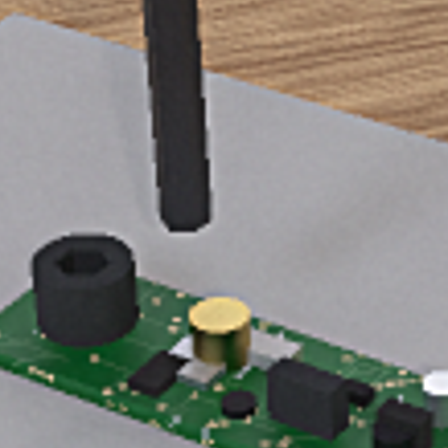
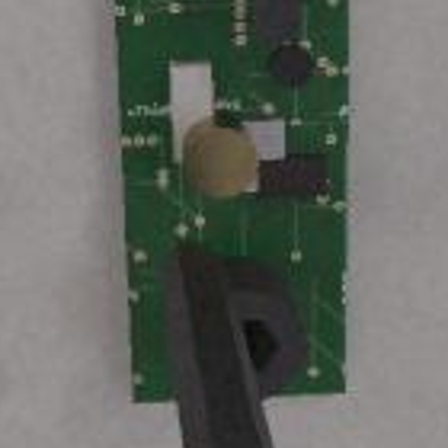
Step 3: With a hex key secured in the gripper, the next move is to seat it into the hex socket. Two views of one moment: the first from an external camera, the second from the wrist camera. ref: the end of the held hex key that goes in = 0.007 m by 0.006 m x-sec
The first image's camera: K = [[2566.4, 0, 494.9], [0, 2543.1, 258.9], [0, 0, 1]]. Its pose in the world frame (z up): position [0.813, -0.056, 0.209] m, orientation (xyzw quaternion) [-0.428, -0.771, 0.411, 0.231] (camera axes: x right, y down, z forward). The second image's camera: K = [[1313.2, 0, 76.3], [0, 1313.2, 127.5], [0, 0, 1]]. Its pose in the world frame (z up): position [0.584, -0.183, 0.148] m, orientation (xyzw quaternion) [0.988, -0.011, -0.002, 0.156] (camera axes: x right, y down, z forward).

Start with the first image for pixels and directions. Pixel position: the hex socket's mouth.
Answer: (82, 261)
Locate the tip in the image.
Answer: (186, 221)
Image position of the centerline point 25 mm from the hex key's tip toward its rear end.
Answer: (173, 55)
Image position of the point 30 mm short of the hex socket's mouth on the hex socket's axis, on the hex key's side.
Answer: (62, 64)
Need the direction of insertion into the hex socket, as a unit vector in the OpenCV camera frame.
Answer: [0.00, 0.83, 0.56]
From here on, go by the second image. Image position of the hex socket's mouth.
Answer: (245, 348)
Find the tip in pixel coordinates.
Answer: (192, 268)
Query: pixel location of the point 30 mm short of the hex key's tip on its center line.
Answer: (223, 424)
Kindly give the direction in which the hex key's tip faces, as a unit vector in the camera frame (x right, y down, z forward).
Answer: [0.00, -0.31, 0.95]
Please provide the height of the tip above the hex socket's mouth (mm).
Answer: 7 mm
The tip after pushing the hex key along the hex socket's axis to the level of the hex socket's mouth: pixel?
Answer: (186, 240)
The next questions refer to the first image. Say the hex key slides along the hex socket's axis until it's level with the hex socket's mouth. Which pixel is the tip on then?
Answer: (189, 267)
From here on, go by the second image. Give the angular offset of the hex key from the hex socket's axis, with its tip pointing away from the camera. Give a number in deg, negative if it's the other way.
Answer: 0.0
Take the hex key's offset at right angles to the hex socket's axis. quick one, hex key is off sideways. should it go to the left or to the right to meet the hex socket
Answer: to the right
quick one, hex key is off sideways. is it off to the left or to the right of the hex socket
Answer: to the left
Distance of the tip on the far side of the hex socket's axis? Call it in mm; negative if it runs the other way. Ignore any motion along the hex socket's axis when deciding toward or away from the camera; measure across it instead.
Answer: -14
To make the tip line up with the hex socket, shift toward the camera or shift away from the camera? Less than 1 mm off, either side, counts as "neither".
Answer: away
